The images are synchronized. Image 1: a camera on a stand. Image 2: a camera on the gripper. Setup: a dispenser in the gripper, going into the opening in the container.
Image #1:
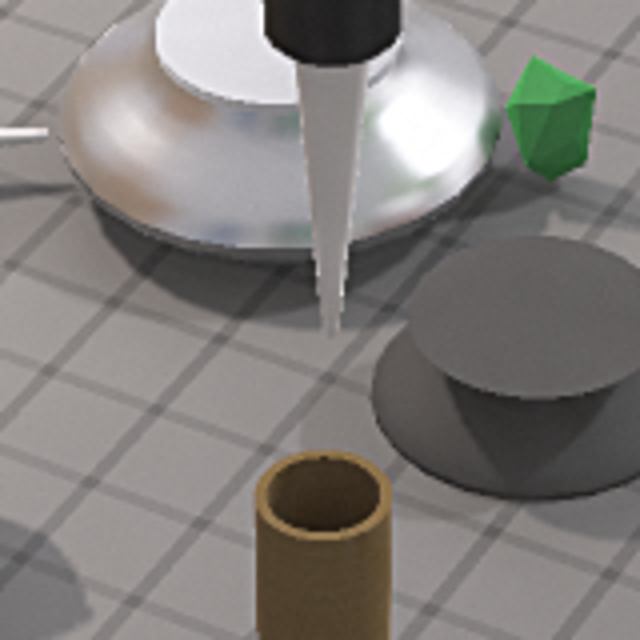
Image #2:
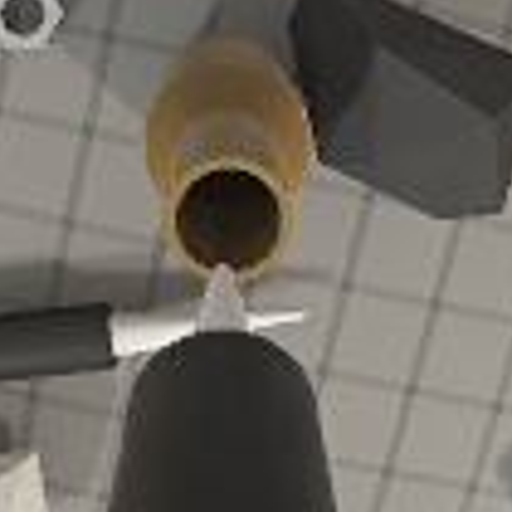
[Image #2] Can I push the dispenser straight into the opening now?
Yes. It's lined up and straight, so slide it straight in.
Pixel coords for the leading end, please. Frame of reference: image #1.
(330, 333)
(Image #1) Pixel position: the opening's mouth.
(323, 494)
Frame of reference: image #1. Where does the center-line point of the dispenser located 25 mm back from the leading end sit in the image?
(331, 199)
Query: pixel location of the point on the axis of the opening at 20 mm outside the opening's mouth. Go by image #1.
(323, 396)
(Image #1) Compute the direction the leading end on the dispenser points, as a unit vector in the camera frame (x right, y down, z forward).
[0.03, 0.70, 0.71]
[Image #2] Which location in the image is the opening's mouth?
(228, 221)
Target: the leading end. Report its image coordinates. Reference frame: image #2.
(222, 272)
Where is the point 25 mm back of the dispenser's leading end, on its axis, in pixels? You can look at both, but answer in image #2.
(222, 326)
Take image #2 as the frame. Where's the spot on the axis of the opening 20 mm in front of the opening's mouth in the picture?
(229, 250)
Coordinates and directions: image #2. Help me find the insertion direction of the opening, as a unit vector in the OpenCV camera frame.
[-0.01, -0.18, 0.98]
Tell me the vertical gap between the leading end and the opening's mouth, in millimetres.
33
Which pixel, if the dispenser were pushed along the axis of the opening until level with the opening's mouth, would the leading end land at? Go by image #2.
(221, 221)
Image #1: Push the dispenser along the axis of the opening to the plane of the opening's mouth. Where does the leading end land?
(331, 495)
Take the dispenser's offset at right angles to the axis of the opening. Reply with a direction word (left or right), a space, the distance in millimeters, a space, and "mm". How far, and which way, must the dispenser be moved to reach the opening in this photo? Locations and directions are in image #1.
left 1 mm
